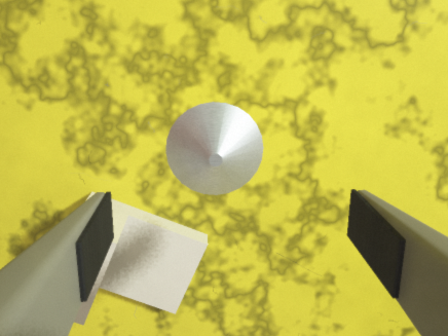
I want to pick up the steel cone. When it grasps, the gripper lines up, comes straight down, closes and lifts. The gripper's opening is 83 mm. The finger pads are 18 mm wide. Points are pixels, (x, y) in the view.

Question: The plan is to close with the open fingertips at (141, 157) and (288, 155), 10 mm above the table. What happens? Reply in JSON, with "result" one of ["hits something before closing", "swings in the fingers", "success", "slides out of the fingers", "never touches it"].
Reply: {"result": "slides out of the fingers"}
